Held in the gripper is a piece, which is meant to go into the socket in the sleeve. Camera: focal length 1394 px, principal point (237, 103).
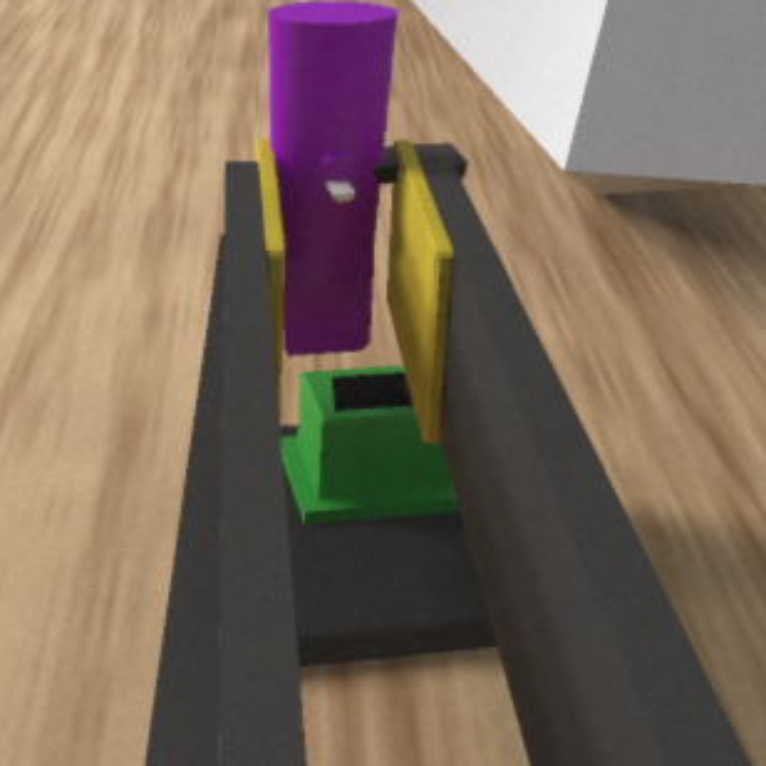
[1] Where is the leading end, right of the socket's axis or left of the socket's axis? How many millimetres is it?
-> Left, 6.8 mm
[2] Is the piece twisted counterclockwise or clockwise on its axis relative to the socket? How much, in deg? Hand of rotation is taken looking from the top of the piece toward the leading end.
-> Counterclockwise, 1 degree
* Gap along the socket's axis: 5.4 mm
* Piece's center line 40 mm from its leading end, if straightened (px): (332, 14)
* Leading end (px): (320, 342)
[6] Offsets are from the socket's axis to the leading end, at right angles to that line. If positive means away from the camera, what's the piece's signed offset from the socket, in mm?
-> +1.0 mm
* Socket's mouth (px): (375, 390)
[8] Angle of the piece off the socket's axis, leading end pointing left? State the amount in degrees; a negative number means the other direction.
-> 0
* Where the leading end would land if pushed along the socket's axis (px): (318, 382)
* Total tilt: 0 degrees
